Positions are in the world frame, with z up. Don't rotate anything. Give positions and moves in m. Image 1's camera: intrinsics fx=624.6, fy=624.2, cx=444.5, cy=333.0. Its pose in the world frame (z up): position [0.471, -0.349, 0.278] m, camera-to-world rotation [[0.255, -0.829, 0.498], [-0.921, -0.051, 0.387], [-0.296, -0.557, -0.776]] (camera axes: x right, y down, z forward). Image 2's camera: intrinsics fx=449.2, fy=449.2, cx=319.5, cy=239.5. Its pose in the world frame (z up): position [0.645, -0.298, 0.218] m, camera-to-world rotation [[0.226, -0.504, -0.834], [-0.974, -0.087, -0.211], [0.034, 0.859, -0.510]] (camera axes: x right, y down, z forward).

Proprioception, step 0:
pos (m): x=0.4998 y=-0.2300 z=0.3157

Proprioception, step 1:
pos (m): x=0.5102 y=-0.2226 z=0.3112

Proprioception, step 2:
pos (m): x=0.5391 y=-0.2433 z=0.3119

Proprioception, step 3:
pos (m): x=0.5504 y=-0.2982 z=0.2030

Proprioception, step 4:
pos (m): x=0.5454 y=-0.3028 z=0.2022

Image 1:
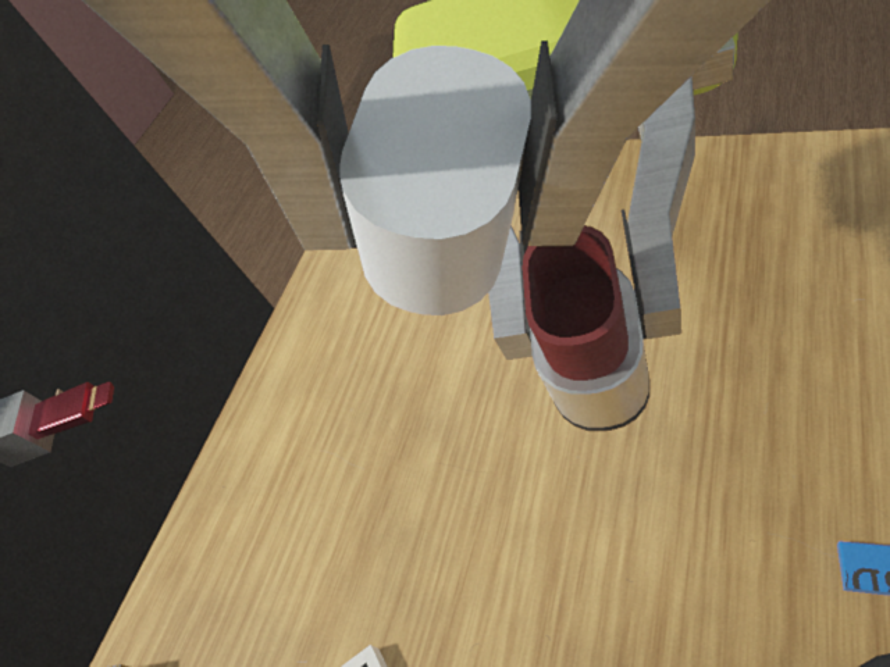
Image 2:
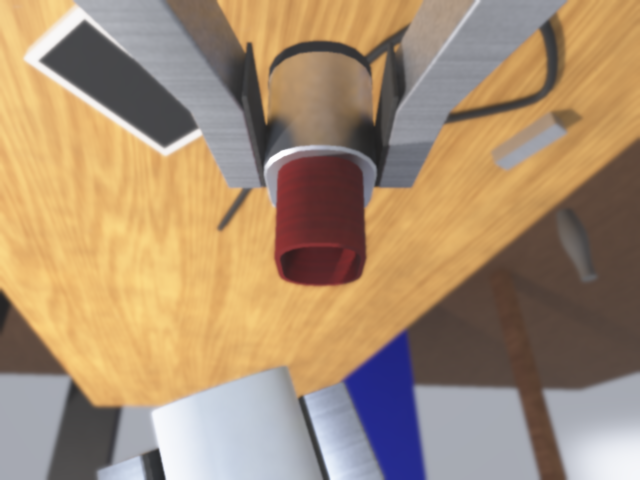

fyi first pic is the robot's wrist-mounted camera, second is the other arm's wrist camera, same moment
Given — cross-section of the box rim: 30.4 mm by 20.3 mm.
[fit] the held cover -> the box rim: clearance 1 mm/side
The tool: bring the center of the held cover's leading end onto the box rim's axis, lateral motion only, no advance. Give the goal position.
x=0.5495 y=-0.3230 z=0.2028
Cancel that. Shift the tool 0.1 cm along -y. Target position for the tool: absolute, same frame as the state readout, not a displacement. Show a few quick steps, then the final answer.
Now at x=0.5454 y=-0.3028 z=0.2022
Move by x=0.0000 y=-0.0010 z=0.0000
x: 0.5454 + 0.0000 = 0.5454
y: -0.3028 - 0.0010 = -0.3038
z: 0.2022 + 0.0000 = 0.2022
So: x=0.5454 y=-0.3038 z=0.2022
